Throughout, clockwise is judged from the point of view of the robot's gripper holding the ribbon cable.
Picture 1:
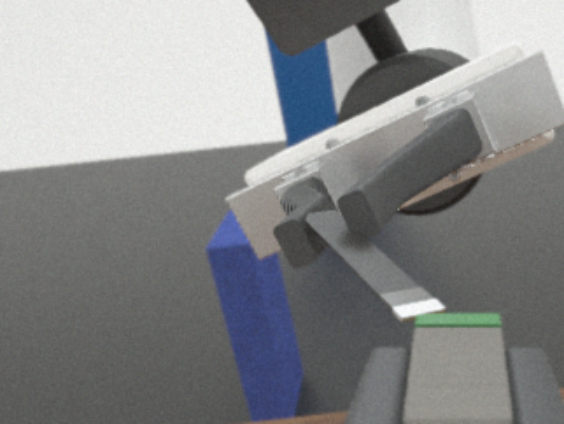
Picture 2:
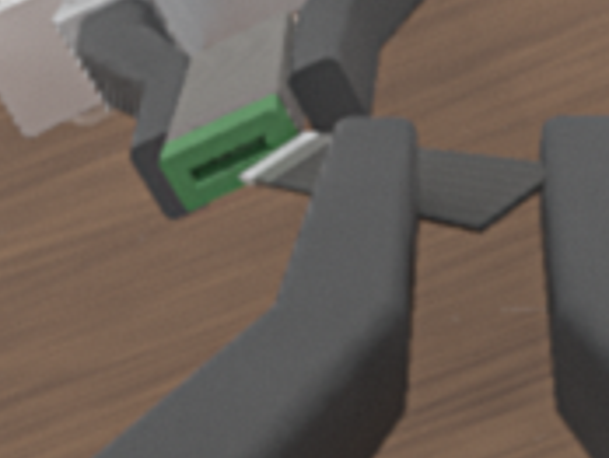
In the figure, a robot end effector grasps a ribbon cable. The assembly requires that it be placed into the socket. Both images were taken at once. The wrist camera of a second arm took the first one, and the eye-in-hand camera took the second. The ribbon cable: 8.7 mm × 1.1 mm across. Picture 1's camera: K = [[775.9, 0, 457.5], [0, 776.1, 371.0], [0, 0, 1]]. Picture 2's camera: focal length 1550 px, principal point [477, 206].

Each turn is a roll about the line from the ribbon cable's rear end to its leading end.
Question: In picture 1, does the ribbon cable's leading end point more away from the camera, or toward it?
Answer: toward

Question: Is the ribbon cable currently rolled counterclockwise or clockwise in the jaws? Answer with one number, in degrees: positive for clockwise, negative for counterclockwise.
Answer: -31

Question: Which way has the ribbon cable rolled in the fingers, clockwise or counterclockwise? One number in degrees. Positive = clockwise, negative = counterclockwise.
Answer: -31
